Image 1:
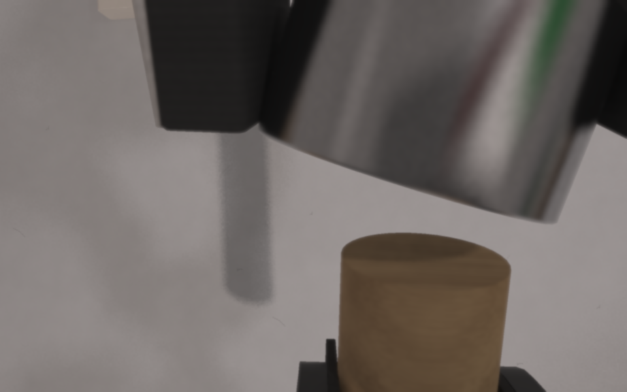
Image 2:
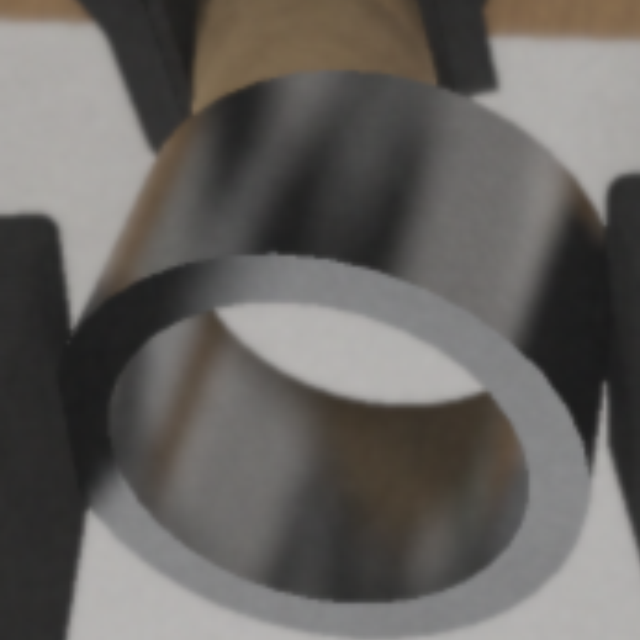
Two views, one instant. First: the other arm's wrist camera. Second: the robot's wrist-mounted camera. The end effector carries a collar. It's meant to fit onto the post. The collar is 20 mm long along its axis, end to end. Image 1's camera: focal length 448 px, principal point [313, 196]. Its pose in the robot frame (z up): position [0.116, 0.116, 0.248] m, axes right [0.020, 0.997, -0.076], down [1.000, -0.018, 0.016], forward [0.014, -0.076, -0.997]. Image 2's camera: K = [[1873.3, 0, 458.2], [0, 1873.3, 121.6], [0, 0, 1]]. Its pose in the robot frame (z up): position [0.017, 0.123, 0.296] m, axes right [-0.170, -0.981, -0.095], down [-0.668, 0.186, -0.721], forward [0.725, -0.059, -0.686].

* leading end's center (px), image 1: [399, 172]
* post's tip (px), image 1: [422, 256]
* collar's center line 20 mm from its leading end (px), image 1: [452, 12]
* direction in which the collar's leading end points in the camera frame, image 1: [-0.28, 0.94, 0.16]
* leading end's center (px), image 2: [374, 267]
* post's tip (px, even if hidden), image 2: [322, 190]
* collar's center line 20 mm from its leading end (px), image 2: [317, 461]
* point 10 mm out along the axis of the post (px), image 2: [326, 262]
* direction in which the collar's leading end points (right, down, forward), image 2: [0.16, -0.59, 0.79]
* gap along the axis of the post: 10.9 mm
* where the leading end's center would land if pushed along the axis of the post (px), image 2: [366, 188]
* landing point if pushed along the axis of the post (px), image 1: [394, 254]
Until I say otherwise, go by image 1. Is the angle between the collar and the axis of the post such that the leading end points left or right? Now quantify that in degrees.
left, 15°
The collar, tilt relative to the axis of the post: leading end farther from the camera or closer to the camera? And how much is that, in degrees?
closer, 6°
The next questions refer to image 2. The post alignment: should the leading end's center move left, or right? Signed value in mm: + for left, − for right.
3.6
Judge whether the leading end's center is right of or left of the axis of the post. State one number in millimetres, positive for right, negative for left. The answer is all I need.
3.6
